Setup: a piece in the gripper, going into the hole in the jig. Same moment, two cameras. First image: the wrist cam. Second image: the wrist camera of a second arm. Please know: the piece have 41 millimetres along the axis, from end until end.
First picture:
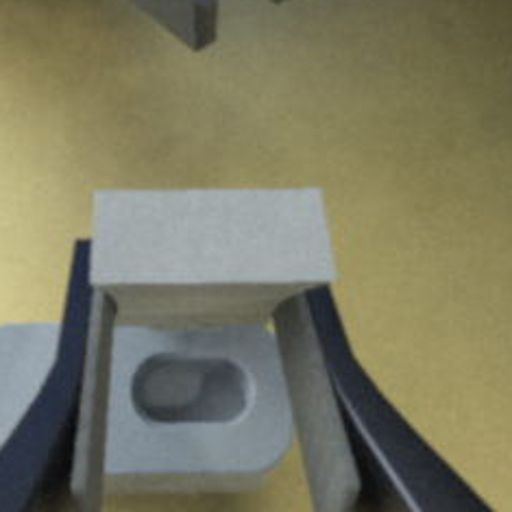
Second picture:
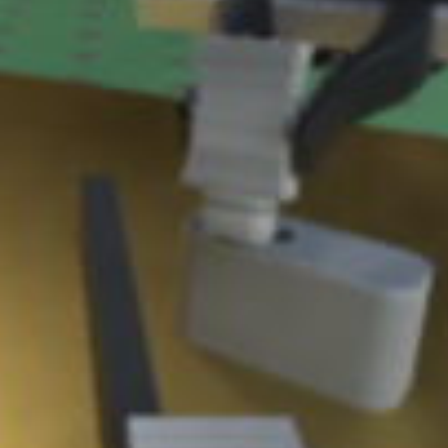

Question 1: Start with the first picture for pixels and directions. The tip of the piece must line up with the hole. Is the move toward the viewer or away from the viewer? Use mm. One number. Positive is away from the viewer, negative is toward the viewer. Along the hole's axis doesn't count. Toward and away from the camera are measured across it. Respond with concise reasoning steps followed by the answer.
The first picture: tip at [184, 304], hole at [192, 388]
The second picture: tip at [233, 234], hole at [252, 226]
Let g be the gap along the axis, d the offset away from the first picture's camera, and s the offset to the right in the first picture
s ≈ 0.2 mm
In the first picture it looks 12.0 mm out along the axis: 0.21 g + 0.98 d = 12.0
In the second picture it looks -2.2 mm out along the axis: 0.91 g - 0.39 d + 0.12 s = -2.2
Solving: g = 2.6 mm, d = 11.7 mm
So: -11.7
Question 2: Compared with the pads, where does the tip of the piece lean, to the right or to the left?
left
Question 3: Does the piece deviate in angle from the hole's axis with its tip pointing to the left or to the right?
left
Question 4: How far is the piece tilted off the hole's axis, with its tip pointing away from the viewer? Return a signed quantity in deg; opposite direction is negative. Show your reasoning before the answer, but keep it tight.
If it were straight, the piece would be seen about 19° from end-on
It's seen about 9° from end-on
Its top leans 19 - 9 = 10° toward the viewer, so its tip points away from the viewer
So: 10
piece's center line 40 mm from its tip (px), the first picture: [209, 238]
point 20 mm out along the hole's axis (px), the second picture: [262, 142]
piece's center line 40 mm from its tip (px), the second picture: [252, 46]
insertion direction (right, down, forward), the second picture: [-0.03, 0.95, 0.33]
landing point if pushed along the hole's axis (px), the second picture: [232, 245]
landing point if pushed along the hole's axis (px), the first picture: [185, 309]
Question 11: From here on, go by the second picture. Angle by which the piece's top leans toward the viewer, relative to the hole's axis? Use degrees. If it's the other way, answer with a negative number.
-12
